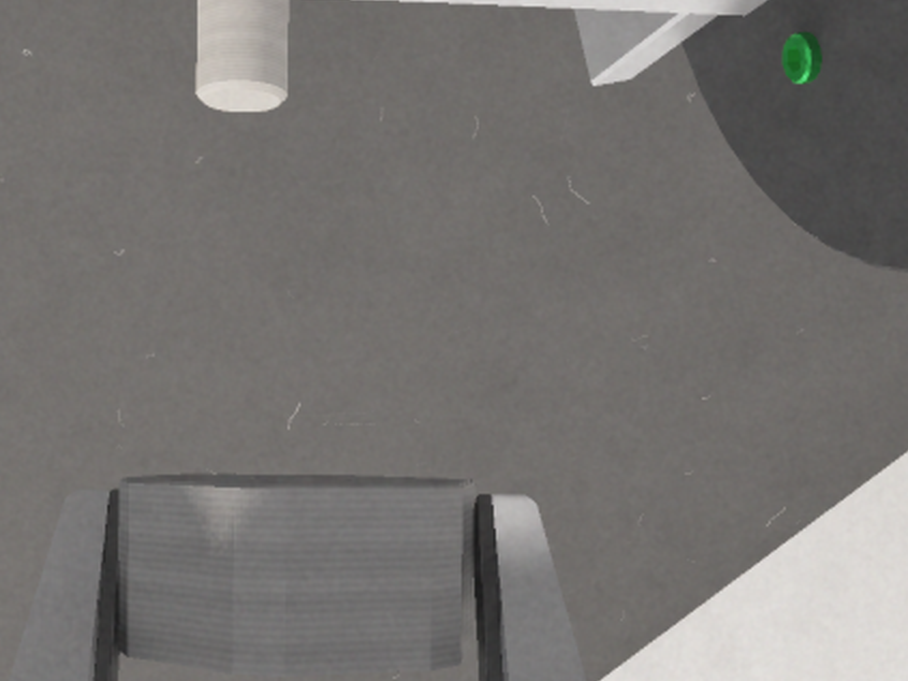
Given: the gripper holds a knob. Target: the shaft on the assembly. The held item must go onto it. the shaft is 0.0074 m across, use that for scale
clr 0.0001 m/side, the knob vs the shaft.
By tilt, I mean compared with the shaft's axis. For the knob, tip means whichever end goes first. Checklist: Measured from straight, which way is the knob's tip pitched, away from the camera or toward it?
The tip is pitched 4° toward the camera.

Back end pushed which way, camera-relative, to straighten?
Toward the camera.

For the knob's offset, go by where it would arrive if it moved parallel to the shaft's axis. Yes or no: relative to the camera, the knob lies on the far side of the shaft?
No

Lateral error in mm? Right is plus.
5 mm
